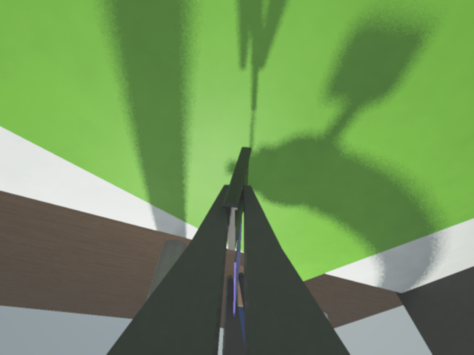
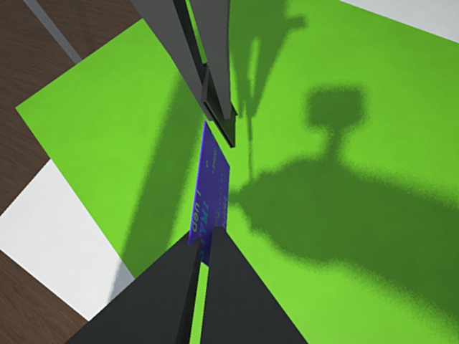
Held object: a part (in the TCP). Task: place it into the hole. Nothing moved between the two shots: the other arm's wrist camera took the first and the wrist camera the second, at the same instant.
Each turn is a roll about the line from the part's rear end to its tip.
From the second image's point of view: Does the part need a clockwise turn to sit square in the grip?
Yes
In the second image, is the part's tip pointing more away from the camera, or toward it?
Away
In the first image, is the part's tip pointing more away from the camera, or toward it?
Toward
